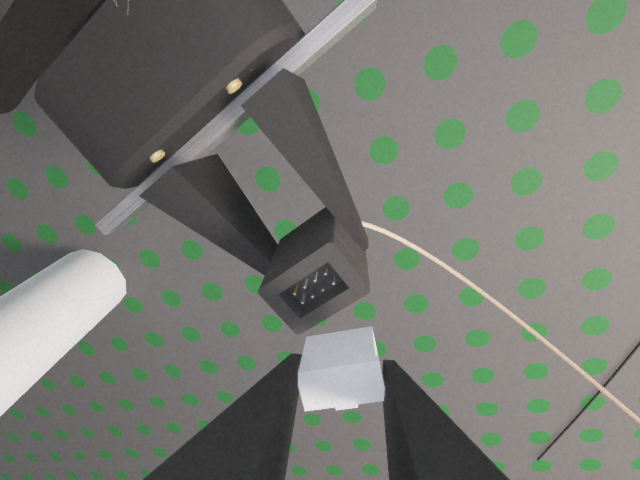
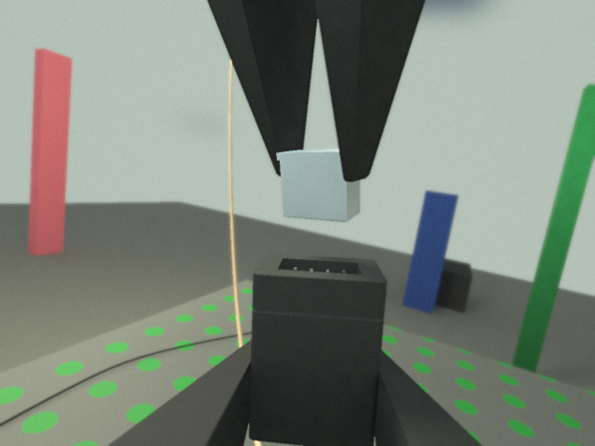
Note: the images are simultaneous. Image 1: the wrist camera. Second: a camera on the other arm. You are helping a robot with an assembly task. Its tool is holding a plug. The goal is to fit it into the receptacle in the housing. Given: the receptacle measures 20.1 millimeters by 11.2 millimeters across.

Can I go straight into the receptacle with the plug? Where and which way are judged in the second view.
No. Swing the plug's back end 5° right and 8° away from the camera, pivoting on its leading end. Roll it 24° counterclockwise, as seen from its back end. Move the plug 15.6 mm towards the camera. Then guide it straight in.
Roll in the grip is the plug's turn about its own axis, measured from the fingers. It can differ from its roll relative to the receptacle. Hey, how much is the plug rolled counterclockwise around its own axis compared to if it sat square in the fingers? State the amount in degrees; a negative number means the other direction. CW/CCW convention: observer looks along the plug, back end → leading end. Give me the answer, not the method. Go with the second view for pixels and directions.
14
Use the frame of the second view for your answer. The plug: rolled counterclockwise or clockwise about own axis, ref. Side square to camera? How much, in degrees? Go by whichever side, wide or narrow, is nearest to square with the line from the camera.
25° clockwise
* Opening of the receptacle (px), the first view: (313, 291)
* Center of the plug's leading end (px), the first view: (342, 347)
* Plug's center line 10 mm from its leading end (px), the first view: (341, 366)
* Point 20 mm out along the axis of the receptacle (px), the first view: (306, 330)
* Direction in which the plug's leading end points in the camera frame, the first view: [0.08, -0.25, 0.97]
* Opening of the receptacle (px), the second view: (319, 265)
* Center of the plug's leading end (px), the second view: (321, 215)
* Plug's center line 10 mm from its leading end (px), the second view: (320, 181)
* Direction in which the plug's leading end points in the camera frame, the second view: [0.05, 0.96, 0.26]
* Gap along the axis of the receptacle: 11.1 mm
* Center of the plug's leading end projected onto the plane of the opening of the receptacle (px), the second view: (319, 252)
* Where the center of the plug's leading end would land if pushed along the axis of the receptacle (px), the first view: (342, 324)
